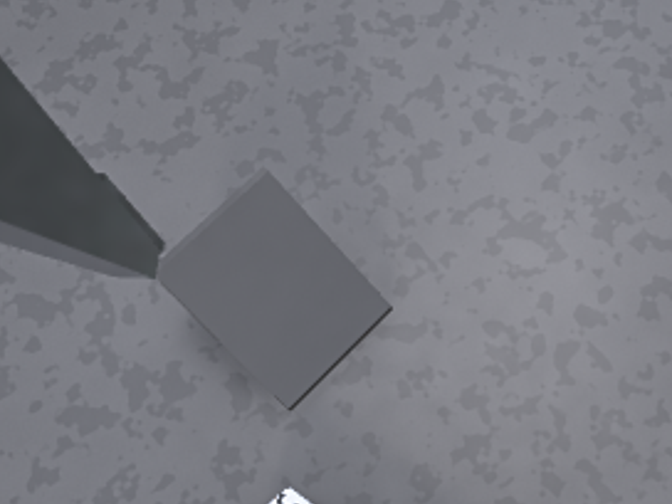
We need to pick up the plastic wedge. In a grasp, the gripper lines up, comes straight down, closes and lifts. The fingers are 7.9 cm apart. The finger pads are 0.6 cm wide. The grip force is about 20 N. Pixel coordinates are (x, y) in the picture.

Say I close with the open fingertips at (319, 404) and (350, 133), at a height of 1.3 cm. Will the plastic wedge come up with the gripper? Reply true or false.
false
